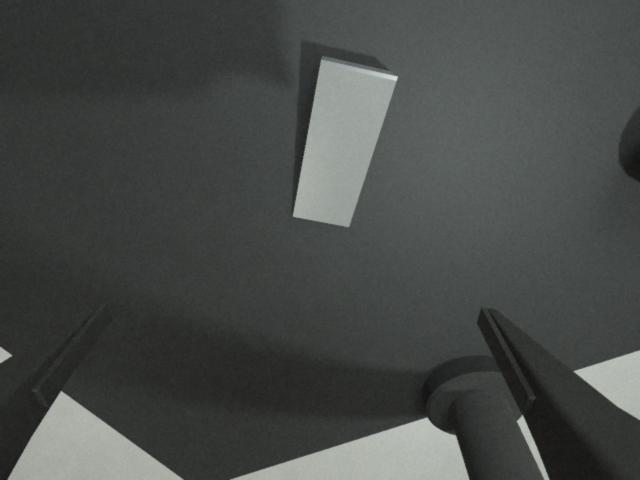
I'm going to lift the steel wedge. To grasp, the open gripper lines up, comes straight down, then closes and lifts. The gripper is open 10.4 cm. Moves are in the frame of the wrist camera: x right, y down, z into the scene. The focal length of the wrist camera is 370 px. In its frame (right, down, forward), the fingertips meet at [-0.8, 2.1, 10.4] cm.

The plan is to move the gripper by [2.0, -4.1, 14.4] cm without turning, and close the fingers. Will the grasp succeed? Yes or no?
No
